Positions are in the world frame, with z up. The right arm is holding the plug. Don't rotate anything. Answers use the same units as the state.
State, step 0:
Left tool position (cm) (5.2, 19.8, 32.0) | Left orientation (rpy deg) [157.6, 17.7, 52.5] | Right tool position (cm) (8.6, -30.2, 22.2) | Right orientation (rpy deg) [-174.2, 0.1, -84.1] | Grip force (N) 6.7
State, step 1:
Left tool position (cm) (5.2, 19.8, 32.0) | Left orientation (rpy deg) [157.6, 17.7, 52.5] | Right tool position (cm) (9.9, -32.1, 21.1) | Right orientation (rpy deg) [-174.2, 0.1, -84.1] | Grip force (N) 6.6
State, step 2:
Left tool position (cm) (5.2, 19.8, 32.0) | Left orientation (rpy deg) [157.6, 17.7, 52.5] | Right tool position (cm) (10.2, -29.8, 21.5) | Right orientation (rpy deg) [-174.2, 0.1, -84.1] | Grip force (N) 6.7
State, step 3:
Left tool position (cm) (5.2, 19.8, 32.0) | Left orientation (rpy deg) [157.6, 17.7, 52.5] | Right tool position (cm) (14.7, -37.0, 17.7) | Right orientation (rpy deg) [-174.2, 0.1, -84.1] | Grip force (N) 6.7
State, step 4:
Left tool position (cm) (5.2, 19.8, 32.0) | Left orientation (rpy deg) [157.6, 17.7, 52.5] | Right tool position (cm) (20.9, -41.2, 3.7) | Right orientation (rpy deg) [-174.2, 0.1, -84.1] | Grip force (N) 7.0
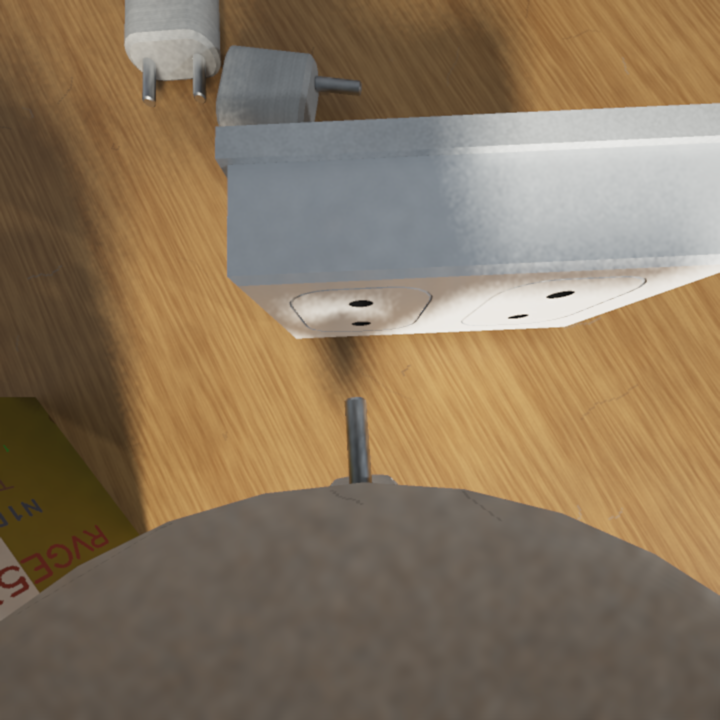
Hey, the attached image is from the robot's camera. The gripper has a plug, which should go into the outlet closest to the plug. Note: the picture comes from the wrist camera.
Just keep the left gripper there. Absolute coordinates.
(5.2, 19.8, 32.0)
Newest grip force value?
7.0 N
